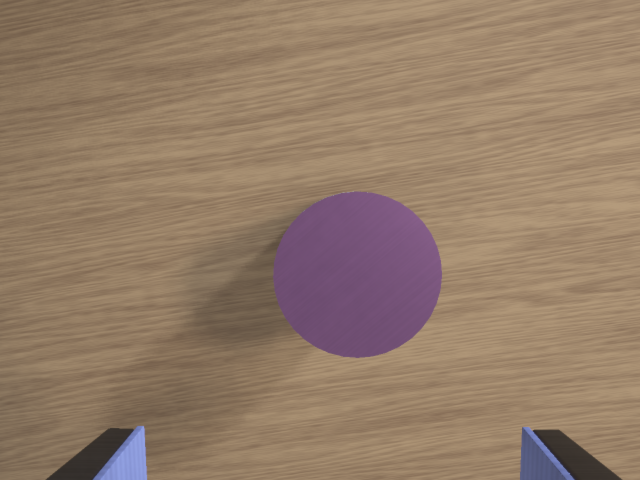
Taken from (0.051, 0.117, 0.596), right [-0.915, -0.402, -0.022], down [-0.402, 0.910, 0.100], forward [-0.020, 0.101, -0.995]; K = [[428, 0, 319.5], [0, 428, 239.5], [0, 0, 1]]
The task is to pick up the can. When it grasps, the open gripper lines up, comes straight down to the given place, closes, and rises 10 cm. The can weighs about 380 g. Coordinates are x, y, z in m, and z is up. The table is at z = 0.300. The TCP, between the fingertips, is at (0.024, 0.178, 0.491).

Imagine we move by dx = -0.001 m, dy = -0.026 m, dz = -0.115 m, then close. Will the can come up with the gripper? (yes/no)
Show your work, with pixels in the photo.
Open fingertips: (258, 281) and (445, 280)
Their height above the table: 0.076 m
Way in: clear.
The fingers overlap it by 0.034 m from their tips.
Width at the pads: 0.073 m
Once gripped, the pads press on it about 5° from head-on.
Weight: about 380 g
Center of mass: (350, 258), 0.009 m horizontally from the middle of where it's gripped
The pads can hold that.
Answer: yes
